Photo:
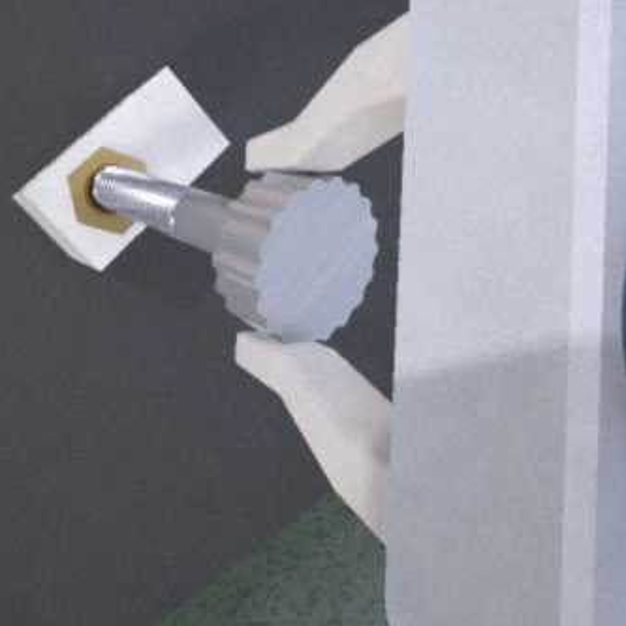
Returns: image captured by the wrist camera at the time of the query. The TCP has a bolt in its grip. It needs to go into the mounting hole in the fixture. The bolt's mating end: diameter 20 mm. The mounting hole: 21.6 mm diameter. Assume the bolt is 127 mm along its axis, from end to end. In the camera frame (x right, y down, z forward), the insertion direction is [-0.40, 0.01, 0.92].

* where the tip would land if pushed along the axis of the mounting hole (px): [109, 187]

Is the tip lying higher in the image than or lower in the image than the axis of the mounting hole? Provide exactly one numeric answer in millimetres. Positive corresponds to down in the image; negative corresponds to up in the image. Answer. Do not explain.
-1.8
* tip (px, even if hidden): [113, 186]
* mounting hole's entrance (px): [111, 191]
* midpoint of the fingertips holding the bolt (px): [267, 251]
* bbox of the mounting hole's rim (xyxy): [88, 167, 134, 214]

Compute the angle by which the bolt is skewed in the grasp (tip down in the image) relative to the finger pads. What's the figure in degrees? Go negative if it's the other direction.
-11

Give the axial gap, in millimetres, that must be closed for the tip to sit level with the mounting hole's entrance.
Unclear from nearly end-on: probably 0 to 26 mm. A look from the side would help.

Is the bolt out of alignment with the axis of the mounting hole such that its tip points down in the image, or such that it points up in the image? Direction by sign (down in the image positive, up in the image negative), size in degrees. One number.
-12
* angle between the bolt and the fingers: 17°
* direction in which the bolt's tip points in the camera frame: [-0.60, -0.19, 0.78]
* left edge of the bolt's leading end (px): [94, 186]
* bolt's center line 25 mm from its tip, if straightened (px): [126, 183]

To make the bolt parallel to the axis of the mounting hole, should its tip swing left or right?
right

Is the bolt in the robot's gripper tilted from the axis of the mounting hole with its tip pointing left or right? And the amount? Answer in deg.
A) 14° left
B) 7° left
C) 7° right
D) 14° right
A
